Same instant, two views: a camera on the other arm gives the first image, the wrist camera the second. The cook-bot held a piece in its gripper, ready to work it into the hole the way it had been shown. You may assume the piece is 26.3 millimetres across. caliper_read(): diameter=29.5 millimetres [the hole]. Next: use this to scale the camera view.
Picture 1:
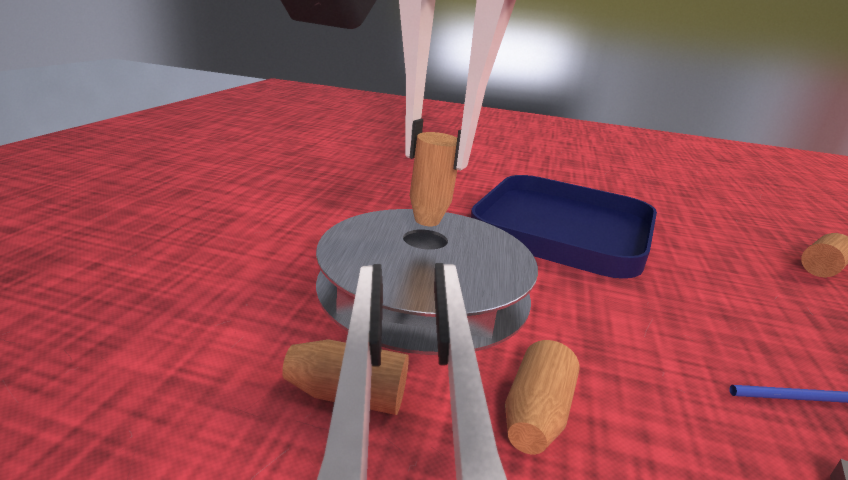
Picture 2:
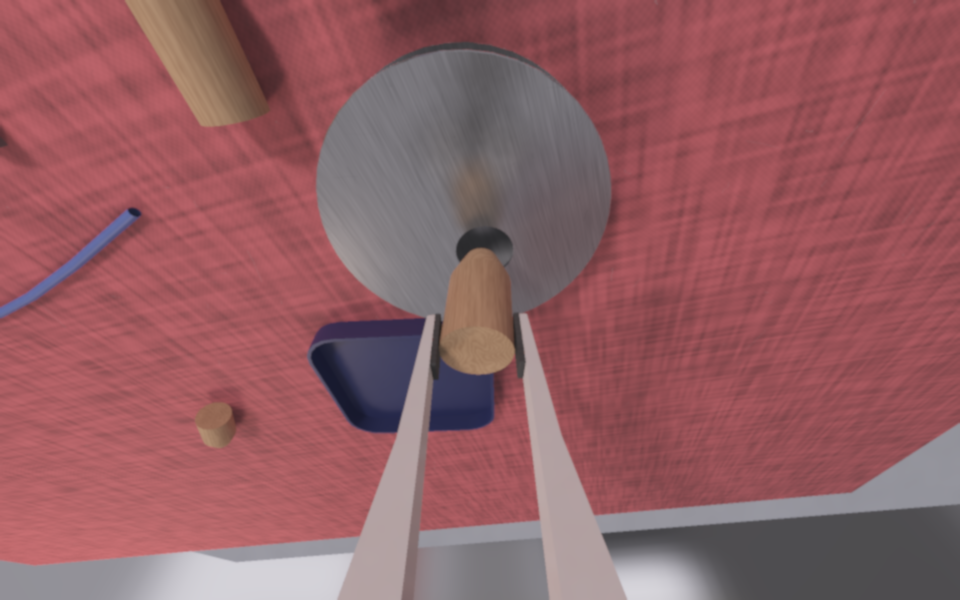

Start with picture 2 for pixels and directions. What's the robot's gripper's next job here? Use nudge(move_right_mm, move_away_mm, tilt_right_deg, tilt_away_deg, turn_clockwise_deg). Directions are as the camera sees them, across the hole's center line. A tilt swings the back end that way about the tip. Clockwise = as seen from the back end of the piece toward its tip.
nudge(1.8, 4.6, 3, 1, 0)

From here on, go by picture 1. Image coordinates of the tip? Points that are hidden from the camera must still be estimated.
[427, 220]

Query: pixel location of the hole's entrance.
[425, 239]

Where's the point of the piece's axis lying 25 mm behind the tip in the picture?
[432, 183]

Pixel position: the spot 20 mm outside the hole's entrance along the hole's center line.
[428, 210]

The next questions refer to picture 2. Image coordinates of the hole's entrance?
[484, 251]

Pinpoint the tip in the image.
[481, 262]

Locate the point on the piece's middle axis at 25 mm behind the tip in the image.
[479, 298]

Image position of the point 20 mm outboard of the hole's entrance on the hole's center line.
[485, 276]

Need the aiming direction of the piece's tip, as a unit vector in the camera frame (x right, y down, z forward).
[0.03, -0.68, 0.74]

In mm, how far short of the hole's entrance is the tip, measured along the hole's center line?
15 mm

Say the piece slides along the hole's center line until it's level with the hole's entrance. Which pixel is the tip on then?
[480, 244]

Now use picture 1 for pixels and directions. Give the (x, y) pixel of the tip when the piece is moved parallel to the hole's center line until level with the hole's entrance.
[424, 242]
